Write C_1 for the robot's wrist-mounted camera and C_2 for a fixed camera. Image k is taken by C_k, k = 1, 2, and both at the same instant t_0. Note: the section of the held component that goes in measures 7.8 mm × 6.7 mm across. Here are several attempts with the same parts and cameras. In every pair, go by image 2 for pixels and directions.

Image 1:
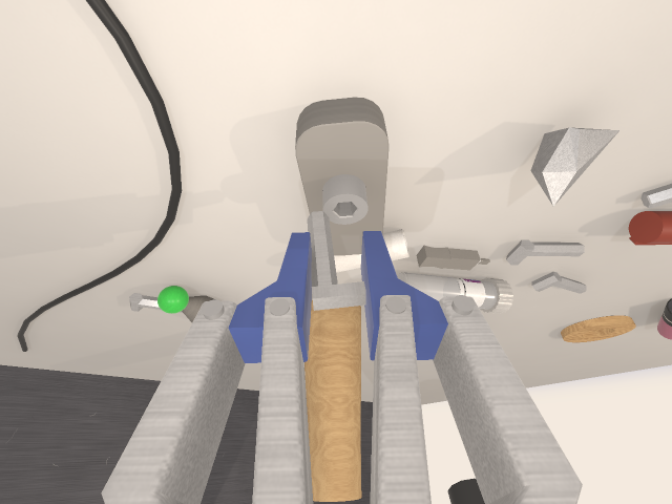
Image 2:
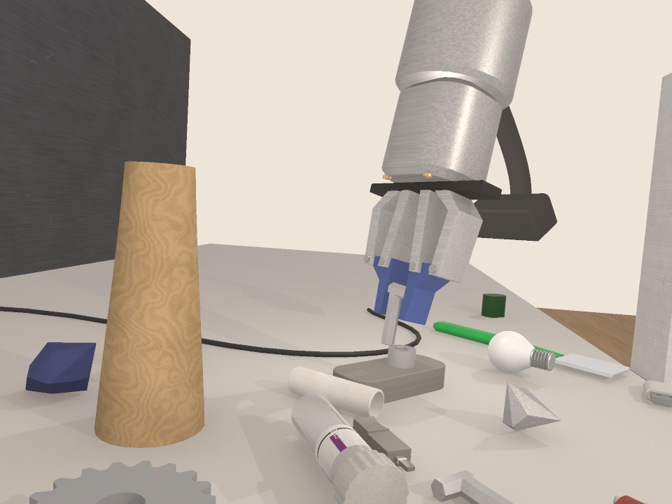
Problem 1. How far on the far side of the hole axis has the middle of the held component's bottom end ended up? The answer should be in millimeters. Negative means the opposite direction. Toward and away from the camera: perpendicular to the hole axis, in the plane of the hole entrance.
5.4
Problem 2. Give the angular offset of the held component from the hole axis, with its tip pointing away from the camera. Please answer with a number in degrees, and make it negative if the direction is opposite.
1
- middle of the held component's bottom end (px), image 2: [387, 343]
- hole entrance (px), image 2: [402, 348]
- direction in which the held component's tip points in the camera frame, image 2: [-0.16, 0.98, 0.11]

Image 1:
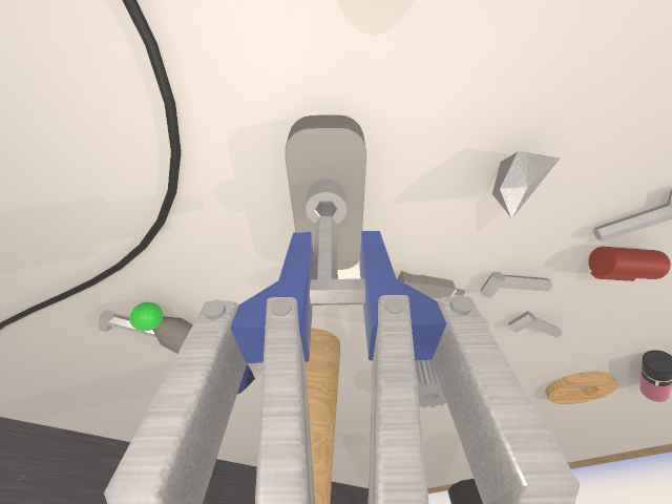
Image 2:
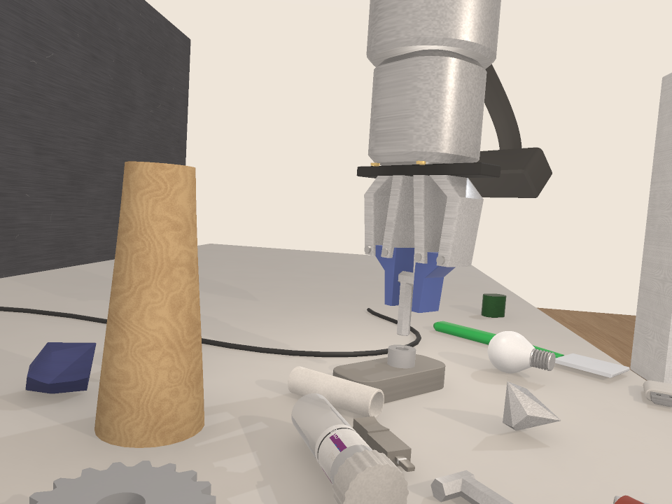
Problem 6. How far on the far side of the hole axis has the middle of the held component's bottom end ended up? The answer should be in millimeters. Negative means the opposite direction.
0.0
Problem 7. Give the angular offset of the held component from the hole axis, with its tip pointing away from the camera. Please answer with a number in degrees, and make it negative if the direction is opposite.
0
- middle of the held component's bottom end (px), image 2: [403, 334]
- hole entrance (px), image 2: [402, 348]
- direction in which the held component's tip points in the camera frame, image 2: [-0.06, 0.99, 0.08]

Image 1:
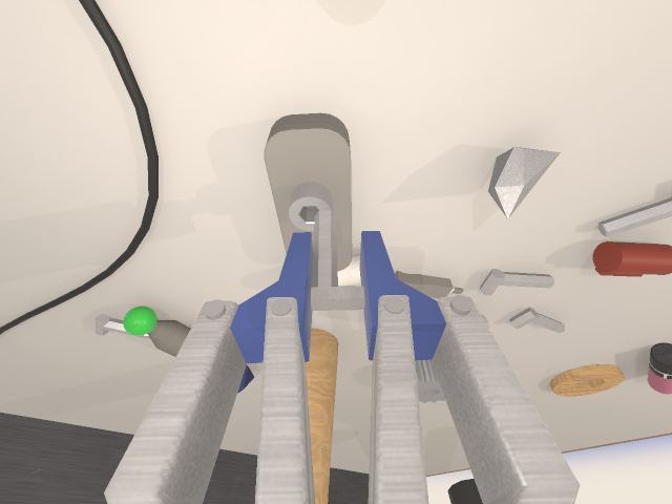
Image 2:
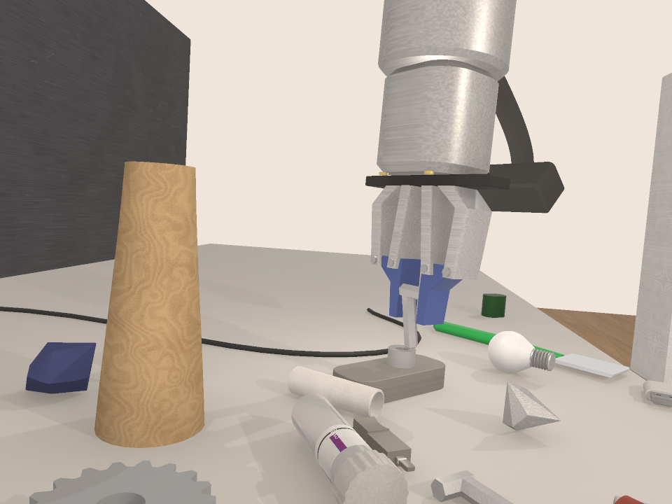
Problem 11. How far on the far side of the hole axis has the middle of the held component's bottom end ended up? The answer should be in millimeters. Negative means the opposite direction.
-2.8
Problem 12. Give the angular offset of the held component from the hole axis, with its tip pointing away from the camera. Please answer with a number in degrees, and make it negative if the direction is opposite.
7
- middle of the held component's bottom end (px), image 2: [411, 346]
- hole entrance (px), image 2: [402, 348]
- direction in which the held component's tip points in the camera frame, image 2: [0.07, 0.98, 0.18]

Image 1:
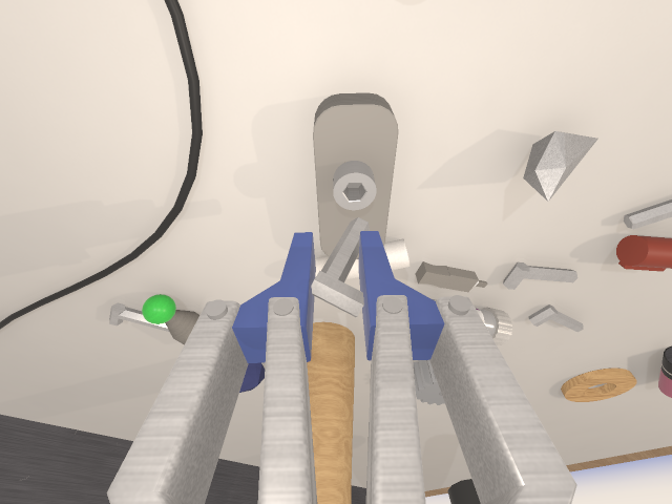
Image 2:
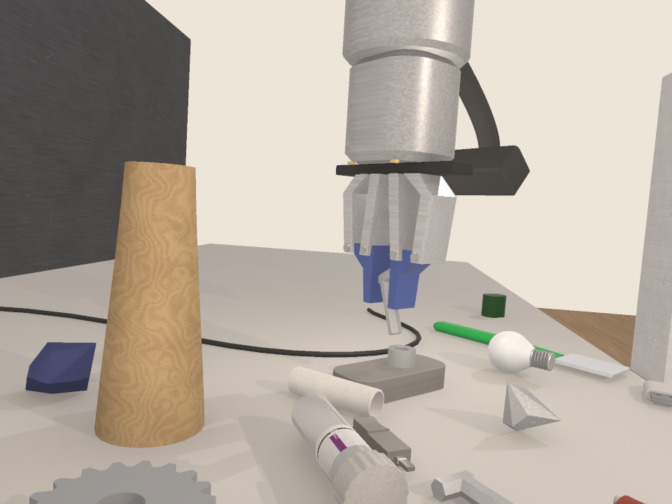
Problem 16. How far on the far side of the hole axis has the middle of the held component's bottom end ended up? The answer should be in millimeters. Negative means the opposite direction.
-7.0
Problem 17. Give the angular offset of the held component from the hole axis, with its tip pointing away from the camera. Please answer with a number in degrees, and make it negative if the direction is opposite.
-17
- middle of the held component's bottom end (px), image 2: [395, 334]
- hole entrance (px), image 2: [402, 348]
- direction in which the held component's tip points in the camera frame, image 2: [0.15, 0.96, -0.23]

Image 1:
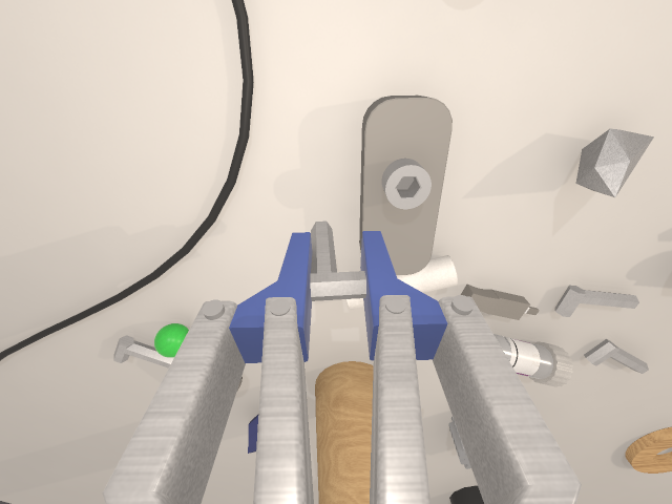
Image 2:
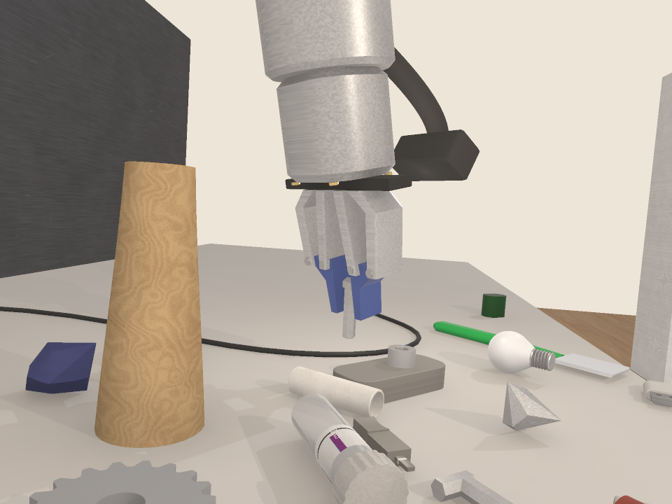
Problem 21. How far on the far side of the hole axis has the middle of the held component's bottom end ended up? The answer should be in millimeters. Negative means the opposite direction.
12.0
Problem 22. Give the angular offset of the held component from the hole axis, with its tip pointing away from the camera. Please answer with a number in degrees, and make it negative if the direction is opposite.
5
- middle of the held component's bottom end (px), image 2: [348, 336]
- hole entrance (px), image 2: [402, 348]
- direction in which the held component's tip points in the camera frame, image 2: [-0.04, 0.98, 0.17]
